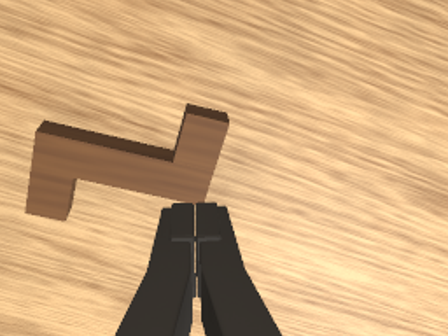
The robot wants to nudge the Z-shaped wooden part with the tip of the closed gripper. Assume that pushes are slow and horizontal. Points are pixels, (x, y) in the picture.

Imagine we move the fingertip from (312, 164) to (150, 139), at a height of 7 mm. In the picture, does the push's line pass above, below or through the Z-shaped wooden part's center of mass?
Above it

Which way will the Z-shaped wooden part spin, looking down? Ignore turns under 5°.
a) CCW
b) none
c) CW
a
